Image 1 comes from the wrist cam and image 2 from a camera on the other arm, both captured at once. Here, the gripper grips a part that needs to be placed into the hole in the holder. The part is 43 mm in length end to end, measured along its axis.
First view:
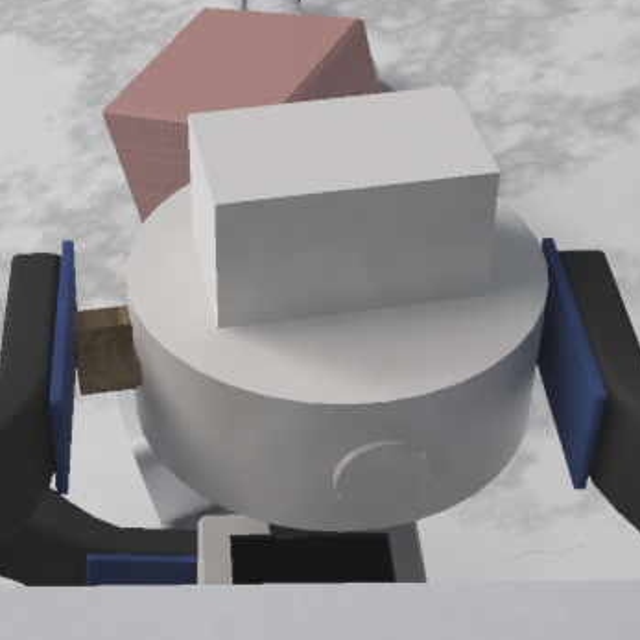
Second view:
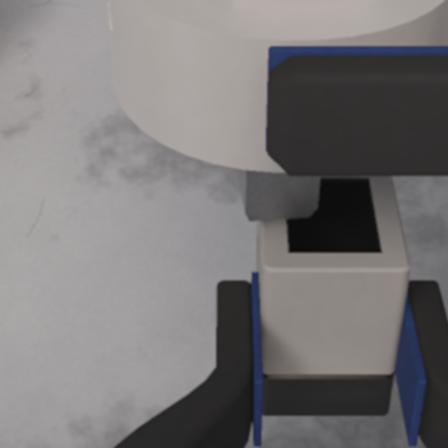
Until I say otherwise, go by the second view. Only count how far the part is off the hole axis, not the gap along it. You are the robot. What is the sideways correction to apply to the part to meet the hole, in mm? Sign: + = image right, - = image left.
+7.4 mm

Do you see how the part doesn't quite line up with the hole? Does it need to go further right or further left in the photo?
It needs to go further right.

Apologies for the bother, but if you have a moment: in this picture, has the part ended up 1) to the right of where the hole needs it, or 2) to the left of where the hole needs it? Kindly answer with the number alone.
2

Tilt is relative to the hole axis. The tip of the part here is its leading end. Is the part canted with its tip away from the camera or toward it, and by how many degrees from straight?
Tip away from the camera, 2°

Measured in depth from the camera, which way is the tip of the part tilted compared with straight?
Away from the camera

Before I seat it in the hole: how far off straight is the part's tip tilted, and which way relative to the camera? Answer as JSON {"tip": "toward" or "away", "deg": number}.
{"tip": "away", "deg": 2}

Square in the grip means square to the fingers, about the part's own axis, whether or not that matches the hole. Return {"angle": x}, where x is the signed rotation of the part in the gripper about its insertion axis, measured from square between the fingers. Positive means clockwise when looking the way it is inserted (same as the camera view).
{"angle": -8}

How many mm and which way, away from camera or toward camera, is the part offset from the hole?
1.2 mm away from the camera.

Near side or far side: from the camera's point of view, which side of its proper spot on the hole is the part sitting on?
Far side

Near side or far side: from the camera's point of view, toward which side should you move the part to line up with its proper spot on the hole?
Near side

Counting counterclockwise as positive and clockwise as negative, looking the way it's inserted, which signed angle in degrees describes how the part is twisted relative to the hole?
8°
